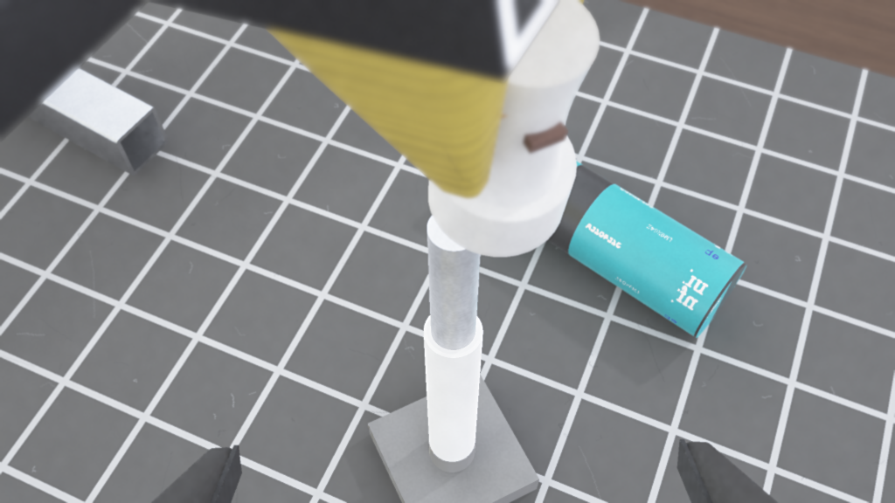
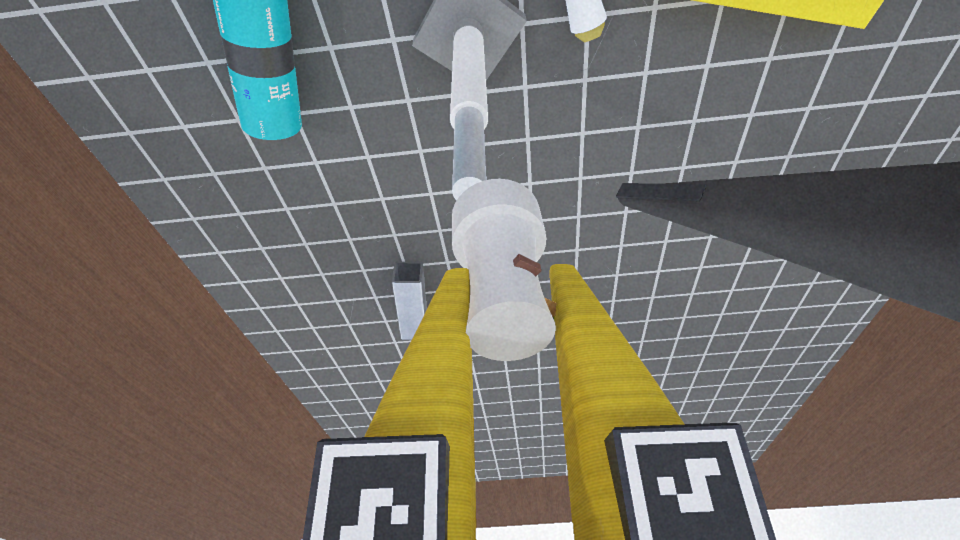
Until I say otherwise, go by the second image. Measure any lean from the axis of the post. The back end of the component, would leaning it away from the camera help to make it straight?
Yes
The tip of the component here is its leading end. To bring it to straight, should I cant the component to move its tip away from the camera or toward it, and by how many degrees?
Tip toward the camera, 5°
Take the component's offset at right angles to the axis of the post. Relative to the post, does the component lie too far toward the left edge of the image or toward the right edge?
It lies too far toward the right edge.
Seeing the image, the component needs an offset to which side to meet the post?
The left
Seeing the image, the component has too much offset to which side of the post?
The right
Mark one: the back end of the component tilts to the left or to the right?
right
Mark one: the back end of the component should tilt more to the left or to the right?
left
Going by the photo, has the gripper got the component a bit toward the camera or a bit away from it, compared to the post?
A bit toward the camera, 10.6 mm.
